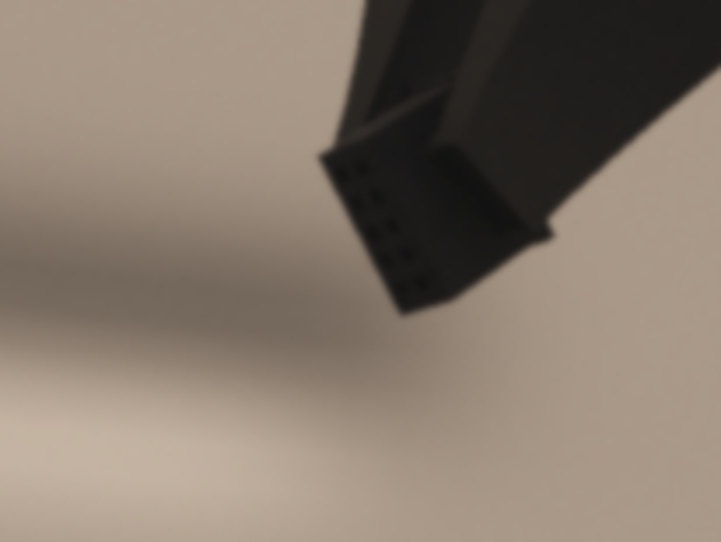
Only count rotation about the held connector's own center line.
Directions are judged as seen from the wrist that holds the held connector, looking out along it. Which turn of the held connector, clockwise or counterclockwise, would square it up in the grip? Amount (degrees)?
Counterclockwise, 8 degrees
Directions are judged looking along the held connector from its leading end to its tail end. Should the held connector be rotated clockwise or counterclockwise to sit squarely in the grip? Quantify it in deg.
Clockwise, 8 degrees
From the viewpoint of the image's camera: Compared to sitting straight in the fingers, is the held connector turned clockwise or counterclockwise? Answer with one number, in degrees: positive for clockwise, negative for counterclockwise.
-8
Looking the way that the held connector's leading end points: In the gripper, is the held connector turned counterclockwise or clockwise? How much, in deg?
Clockwise, 8 degrees
